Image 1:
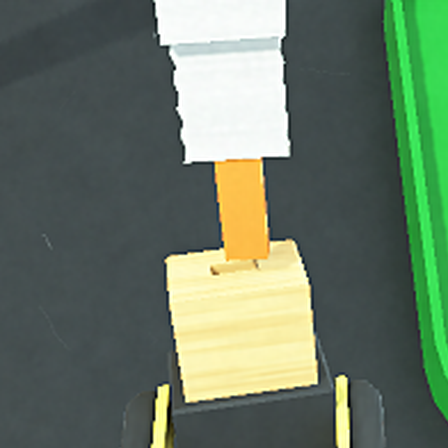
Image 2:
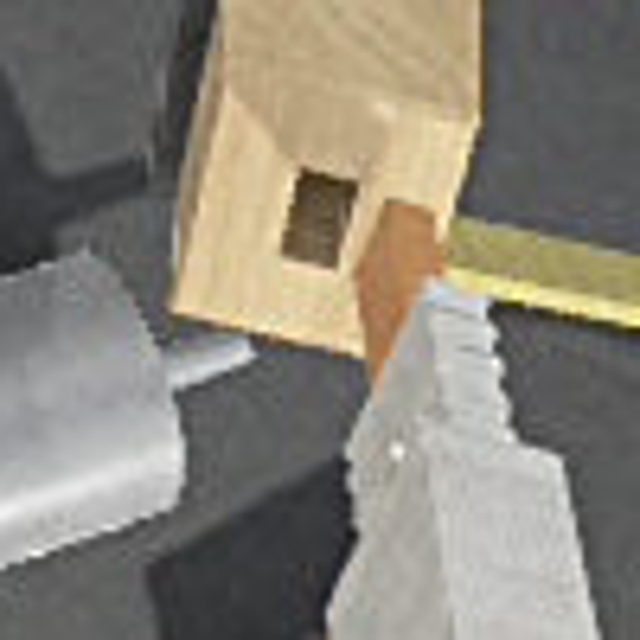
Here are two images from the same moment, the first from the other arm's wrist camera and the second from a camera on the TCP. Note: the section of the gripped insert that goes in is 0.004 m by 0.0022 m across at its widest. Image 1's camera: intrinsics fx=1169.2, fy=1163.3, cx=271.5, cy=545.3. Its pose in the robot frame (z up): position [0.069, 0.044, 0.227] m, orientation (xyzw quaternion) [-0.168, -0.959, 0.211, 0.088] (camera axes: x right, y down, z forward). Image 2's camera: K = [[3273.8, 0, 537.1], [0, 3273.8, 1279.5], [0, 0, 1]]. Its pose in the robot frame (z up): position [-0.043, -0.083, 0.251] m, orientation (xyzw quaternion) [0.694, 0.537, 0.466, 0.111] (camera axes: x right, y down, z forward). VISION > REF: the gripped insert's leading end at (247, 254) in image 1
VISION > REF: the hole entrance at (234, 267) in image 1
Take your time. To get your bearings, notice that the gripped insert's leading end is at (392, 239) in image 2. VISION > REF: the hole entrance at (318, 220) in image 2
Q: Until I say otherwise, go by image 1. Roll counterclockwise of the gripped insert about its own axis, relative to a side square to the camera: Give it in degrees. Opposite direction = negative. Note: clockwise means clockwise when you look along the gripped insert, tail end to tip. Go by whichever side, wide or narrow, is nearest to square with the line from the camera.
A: -5.2
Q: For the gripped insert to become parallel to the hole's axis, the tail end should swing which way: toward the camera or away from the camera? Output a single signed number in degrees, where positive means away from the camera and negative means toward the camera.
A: +6.5
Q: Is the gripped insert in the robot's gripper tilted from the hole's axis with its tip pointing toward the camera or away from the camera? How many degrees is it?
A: 6.5° away
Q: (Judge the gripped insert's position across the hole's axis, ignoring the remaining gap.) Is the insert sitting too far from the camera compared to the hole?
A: No
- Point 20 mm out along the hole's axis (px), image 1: (206, 48)
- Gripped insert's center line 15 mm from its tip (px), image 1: (231, 94)
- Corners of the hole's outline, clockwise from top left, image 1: (209, 265), (256, 258), (259, 269), (211, 275)
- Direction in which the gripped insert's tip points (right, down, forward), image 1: [0.08, 0.75, 0.66]
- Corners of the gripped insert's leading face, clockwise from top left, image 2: (386, 192), (433, 207), (398, 284), (352, 269)
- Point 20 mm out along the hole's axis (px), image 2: (301, 497)
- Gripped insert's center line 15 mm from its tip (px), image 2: (427, 450)
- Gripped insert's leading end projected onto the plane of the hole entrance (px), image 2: (393, 210)
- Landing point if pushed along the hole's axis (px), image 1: (250, 277)
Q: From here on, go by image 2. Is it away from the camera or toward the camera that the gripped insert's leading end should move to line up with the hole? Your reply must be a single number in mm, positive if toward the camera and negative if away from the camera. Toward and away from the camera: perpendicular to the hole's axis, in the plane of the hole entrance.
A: -0.7
